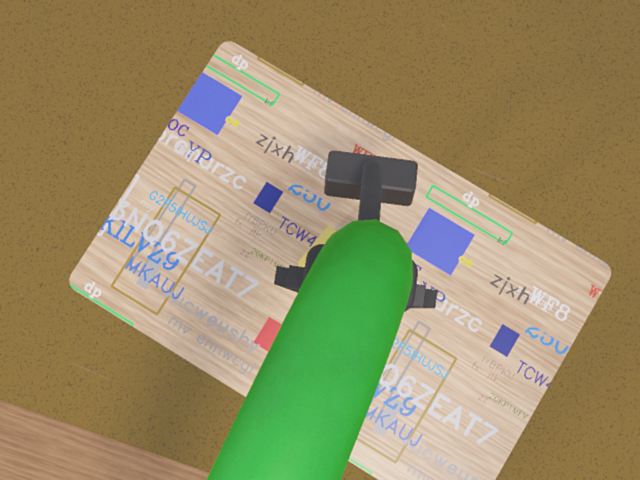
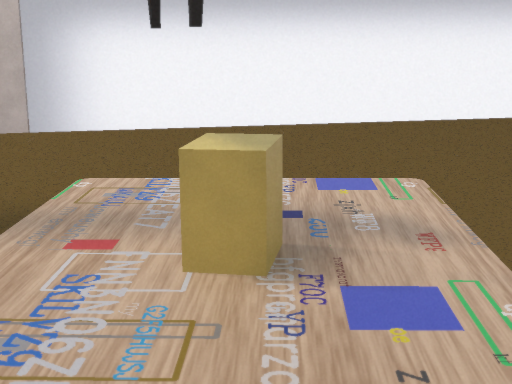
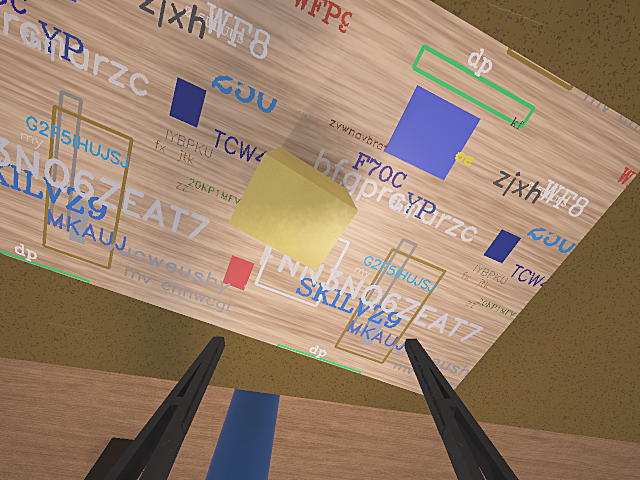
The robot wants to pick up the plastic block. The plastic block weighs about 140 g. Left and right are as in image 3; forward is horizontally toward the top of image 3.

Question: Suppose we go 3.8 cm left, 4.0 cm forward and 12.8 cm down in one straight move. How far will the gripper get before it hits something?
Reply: About 7.9 cm
